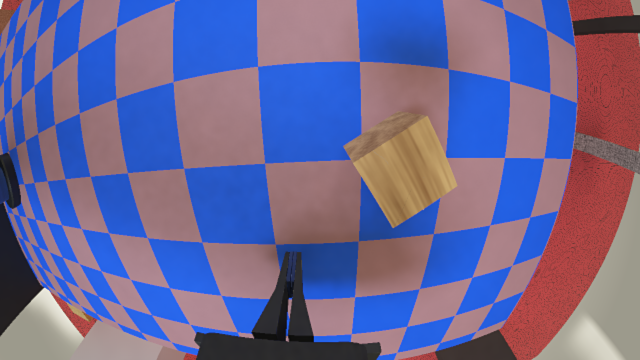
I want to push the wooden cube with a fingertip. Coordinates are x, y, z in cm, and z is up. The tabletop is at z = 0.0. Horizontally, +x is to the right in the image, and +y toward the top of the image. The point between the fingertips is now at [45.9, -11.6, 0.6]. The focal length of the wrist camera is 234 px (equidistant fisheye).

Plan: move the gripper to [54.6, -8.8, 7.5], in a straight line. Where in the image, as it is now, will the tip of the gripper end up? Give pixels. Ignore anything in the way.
[486, 294]

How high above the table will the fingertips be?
7.5 cm

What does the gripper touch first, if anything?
Nothing
